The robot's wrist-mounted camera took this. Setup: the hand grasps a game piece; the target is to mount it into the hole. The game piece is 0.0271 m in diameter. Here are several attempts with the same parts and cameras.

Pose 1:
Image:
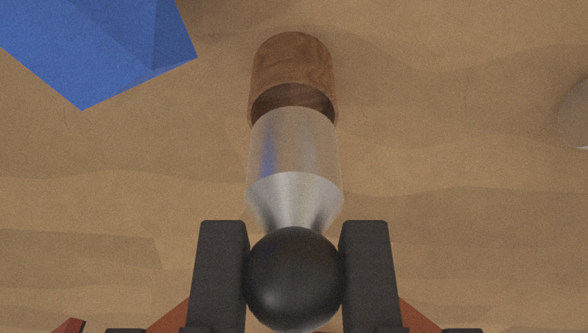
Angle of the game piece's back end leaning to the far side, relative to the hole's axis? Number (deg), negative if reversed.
0

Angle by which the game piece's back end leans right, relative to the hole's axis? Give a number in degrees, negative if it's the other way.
0
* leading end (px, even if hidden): (293, 138)
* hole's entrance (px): (292, 117)
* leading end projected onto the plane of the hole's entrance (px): (293, 117)
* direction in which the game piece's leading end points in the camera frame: [0.00, -0.74, 0.67]

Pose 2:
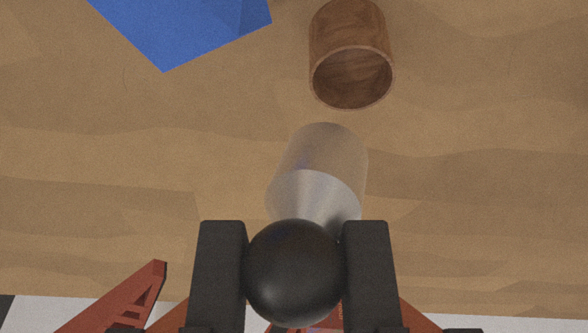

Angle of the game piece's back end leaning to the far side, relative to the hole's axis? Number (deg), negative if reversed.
-19

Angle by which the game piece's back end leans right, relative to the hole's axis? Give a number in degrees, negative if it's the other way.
-9
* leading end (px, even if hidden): (326, 157)
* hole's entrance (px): (352, 81)
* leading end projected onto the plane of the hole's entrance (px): (324, 96)
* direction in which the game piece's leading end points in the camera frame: [0.23, -0.57, 0.79]

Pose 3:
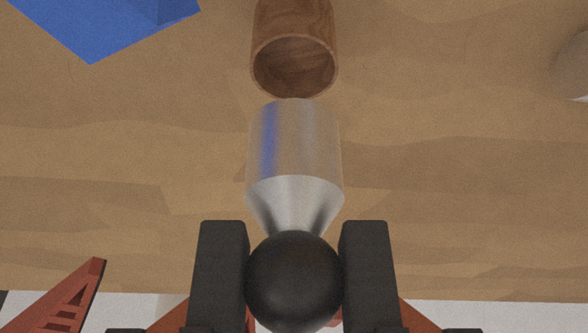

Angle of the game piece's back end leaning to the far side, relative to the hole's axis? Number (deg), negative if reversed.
0

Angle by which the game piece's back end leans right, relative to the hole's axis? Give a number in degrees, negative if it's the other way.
0
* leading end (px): (294, 128)
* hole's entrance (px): (294, 70)
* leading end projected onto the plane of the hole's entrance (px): (294, 70)
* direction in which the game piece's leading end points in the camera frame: [0.00, -0.83, 0.56]

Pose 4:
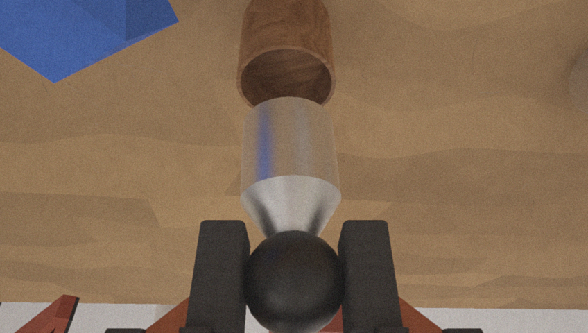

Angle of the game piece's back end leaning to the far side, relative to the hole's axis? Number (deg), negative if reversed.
1

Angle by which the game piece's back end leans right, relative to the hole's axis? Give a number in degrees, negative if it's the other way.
2
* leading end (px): (287, 126)
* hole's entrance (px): (286, 85)
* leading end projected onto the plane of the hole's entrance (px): (287, 98)
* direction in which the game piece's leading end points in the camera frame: [-0.04, -0.84, 0.54]

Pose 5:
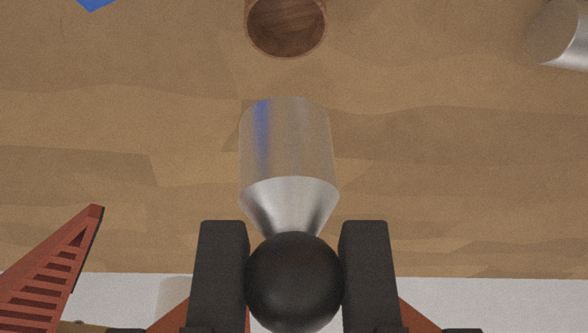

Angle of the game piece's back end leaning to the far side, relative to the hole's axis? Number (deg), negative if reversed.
2

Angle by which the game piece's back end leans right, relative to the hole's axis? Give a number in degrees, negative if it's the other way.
2
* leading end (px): (284, 124)
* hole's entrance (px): (285, 27)
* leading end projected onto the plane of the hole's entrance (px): (283, 31)
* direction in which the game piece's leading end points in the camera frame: [-0.06, -0.85, 0.52]

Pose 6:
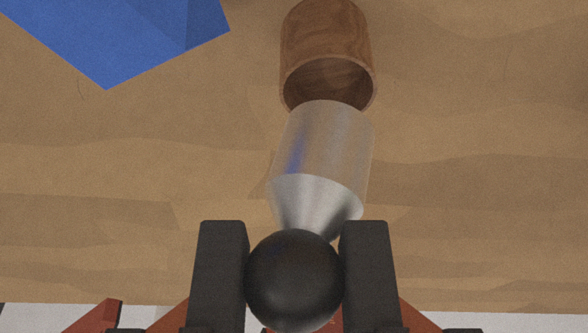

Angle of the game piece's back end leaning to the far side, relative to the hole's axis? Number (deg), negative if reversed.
-2

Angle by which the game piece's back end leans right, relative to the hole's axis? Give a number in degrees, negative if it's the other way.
-13
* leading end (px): (330, 130)
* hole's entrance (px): (327, 93)
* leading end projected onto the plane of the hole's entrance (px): (328, 102)
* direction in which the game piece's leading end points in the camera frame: [0.24, -0.80, 0.55]

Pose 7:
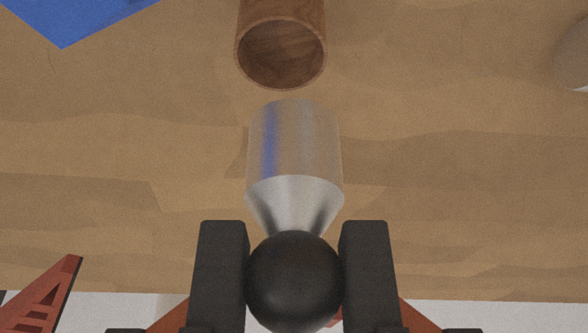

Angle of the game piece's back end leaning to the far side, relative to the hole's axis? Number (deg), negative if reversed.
0

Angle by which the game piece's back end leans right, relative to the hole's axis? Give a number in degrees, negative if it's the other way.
0
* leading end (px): (294, 128)
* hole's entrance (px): (280, 57)
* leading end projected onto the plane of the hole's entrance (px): (294, 74)
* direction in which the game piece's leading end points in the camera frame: [0.00, -0.83, 0.56]

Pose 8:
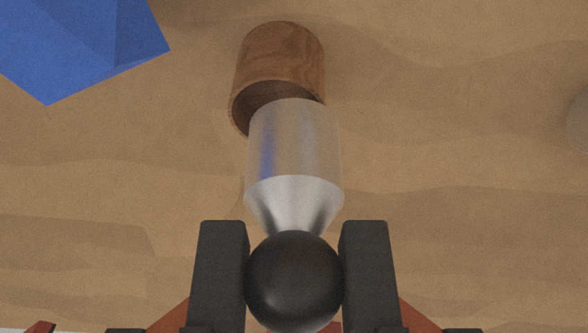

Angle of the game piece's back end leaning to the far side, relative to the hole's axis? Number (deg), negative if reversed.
5

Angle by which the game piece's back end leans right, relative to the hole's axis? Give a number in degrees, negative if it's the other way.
2
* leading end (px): (294, 128)
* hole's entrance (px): (276, 116)
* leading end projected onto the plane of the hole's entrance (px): (294, 119)
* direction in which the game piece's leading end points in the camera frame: [0.00, -0.83, 0.56]
